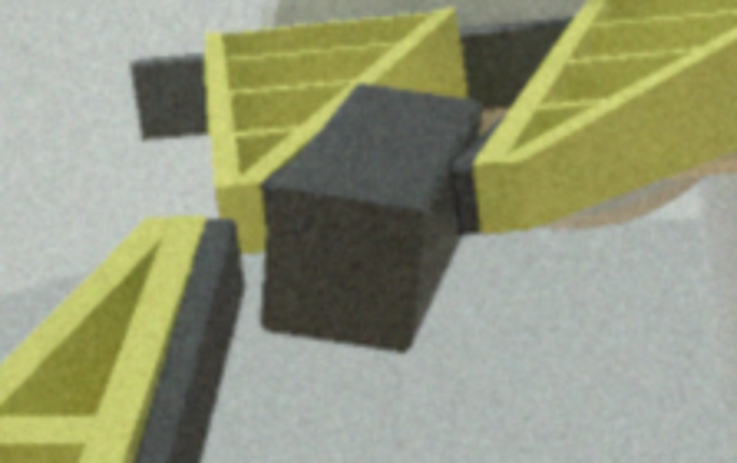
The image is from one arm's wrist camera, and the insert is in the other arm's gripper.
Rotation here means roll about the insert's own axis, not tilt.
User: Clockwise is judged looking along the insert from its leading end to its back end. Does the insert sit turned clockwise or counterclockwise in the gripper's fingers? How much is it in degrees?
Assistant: Clockwise, 14°
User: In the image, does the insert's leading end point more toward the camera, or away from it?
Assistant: Toward
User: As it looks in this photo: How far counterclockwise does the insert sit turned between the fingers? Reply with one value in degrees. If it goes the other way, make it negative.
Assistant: -14
